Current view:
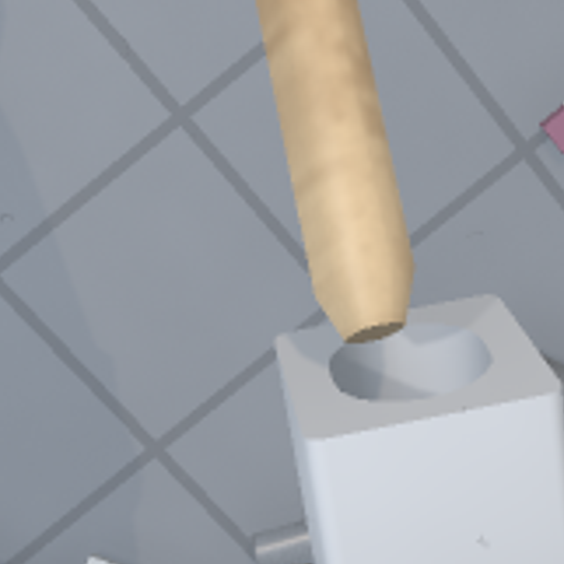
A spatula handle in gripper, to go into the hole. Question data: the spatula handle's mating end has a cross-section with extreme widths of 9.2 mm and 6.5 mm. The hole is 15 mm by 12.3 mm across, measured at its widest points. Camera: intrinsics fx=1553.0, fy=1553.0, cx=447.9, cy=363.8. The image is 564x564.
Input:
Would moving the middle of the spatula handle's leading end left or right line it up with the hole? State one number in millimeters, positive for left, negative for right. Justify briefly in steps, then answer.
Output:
Leading end at (375, 333), hole at (409, 360)
Gap along the axis ≈ 4.1 mm
Pushed straight in, it lands at (382, 382)
Its miss has a component of 29.6 px left
Scale that way ≈ 13.05 px/mm
Offset = 29.6 / 13.05 = 2.3 mm
Final answer: -2.3
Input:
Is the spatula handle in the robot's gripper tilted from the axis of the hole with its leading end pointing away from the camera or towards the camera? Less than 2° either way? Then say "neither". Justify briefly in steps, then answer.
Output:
If it were straight, the spatula handle would be seen about 68° from end-on
It's seen about 102° from end-on
Its back end leans 102 - 68 = 34° away from the camera, so its leading end points towards the camera
Final answer: towards
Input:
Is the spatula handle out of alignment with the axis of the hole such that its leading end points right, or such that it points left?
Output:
right
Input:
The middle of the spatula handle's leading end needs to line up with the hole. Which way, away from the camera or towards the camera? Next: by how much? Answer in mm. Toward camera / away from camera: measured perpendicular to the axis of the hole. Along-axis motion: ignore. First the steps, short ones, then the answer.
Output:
Leading end at (375, 333), hole at (409, 360)
Gap along the axis ≈ 4.1 mm
Pushed straight in, it lands at (382, 382)
Its miss has a component of 17.8 px towards the camera
Scale that way ≈ 5.13 px/mm
Offset = 17.8 / 5.13 = 3.5 mm
Final answer: away, 3.5 mm
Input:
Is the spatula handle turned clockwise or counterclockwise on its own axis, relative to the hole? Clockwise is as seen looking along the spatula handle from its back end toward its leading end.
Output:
counterclockwise
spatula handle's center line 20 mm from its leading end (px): (323, 84)
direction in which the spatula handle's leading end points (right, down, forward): [0.21, 0.96, -0.18]
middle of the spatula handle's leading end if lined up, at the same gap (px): (402, 312)
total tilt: 34°
